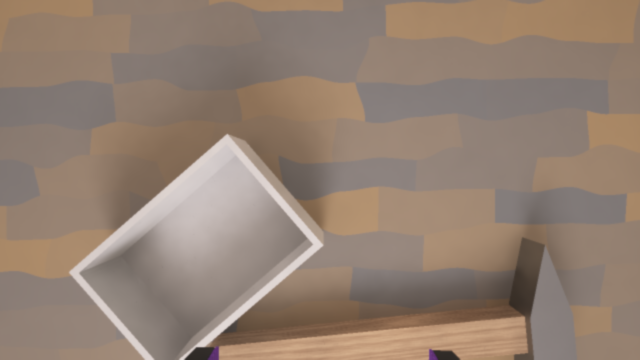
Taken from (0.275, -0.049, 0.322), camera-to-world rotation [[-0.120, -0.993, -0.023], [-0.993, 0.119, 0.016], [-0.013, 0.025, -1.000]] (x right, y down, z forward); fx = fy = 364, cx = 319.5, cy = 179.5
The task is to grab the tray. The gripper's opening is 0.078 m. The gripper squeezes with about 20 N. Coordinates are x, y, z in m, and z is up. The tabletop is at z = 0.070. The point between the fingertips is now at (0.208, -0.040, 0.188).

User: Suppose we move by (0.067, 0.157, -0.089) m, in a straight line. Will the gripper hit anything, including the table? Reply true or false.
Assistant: true
